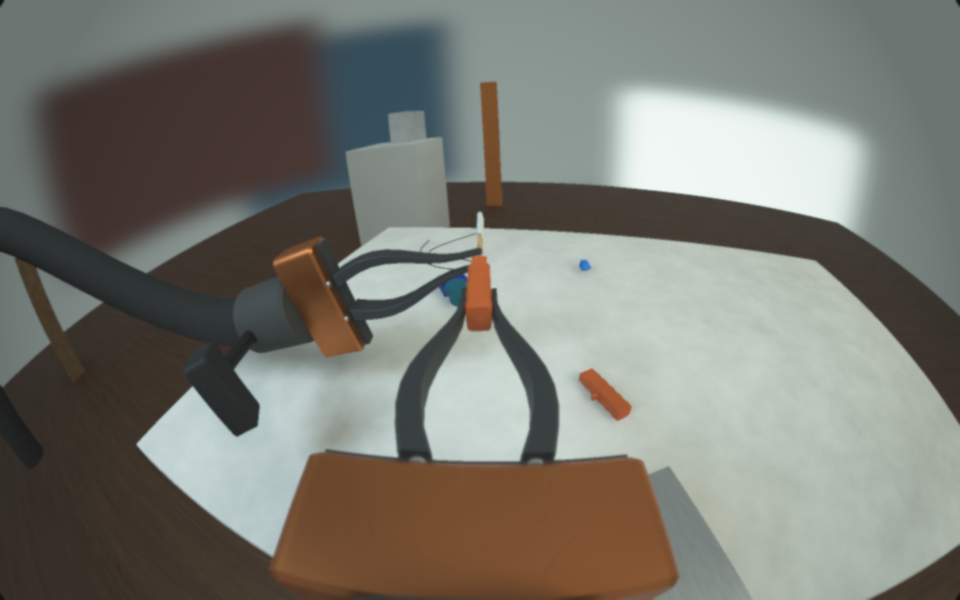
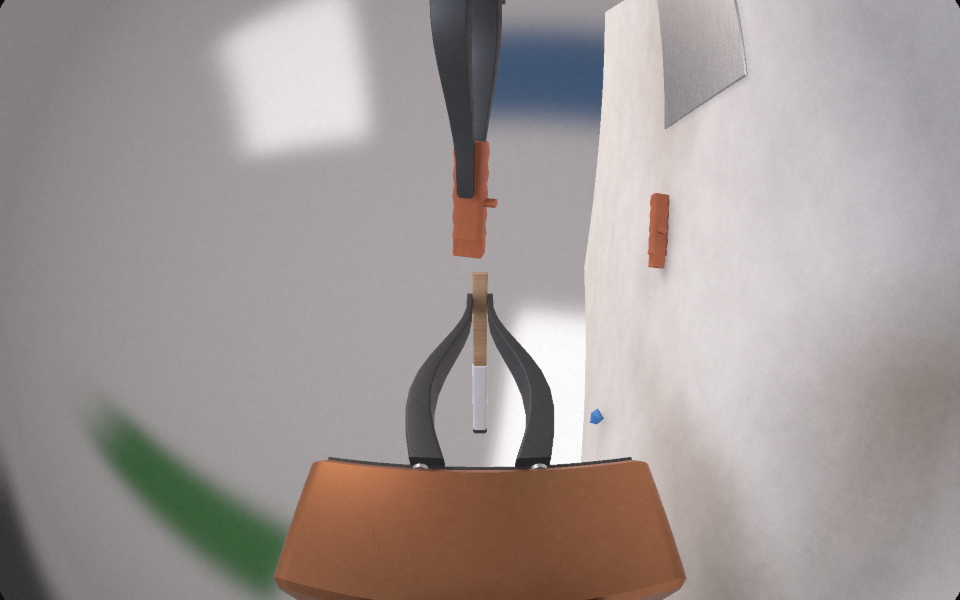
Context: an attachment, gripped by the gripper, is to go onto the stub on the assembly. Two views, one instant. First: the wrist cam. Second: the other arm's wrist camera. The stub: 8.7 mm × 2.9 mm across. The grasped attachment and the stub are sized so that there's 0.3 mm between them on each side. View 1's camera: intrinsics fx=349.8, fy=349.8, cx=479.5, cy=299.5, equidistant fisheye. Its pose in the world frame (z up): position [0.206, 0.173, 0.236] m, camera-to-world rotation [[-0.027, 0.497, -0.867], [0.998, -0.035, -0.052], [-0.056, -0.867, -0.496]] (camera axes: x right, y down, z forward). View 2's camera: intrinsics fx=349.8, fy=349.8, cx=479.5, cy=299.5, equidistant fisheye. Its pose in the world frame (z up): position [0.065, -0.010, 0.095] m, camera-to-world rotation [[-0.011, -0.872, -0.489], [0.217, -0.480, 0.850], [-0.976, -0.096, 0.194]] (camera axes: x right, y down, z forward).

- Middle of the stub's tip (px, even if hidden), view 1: (479, 268)
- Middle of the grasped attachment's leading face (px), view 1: (479, 266)
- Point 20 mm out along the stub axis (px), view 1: (479, 281)
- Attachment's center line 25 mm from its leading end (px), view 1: (479, 285)
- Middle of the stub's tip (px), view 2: (480, 272)
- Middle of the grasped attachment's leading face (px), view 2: (469, 254)
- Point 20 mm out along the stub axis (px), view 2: (480, 238)
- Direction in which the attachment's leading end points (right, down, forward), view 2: [-0.03, 0.88, 0.48]
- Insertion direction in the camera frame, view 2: [0.00, 0.88, 0.47]
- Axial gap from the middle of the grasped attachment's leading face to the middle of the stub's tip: 10.5 mm
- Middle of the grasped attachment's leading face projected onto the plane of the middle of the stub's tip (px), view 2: (469, 271)
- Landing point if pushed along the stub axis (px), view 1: (479, 260)
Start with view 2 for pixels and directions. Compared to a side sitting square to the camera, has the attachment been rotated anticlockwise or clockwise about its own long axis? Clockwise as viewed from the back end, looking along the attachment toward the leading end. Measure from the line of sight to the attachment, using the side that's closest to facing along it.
Clockwise
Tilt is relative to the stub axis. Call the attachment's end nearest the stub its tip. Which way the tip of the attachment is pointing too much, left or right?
It points too much to the left.
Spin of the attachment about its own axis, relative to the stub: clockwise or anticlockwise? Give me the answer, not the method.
Clockwise
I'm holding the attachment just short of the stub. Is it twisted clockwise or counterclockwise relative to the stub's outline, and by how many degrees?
Clockwise, 14 degrees.
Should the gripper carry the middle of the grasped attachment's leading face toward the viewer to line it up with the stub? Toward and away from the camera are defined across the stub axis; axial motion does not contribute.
Yes
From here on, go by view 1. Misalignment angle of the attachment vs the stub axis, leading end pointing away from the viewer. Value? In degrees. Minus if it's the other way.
-2
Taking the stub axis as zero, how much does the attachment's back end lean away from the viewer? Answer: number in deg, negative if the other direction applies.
2
